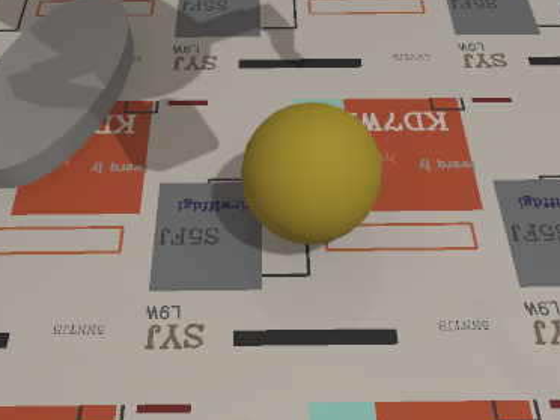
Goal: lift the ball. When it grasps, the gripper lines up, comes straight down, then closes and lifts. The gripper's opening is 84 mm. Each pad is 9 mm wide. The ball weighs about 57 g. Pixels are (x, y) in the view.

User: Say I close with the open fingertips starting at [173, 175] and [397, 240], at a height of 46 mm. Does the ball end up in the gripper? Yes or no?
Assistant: No
